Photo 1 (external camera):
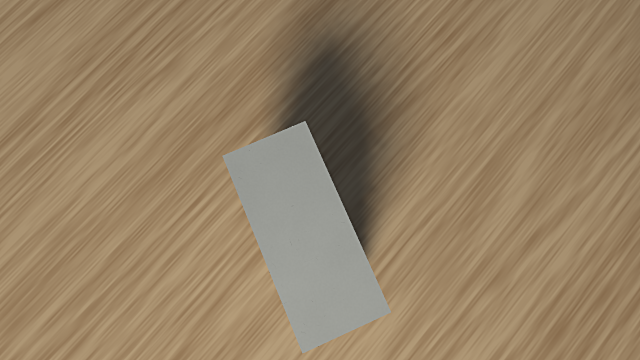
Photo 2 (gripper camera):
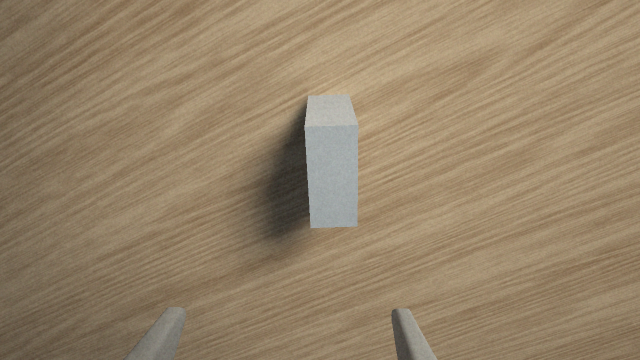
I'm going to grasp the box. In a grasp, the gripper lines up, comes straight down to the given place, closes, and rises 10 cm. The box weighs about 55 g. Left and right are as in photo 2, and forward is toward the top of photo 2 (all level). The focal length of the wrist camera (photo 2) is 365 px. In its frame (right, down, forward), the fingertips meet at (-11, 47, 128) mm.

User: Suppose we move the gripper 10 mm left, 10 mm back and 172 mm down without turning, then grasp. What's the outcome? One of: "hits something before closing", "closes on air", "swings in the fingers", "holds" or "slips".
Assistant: hits something before closing
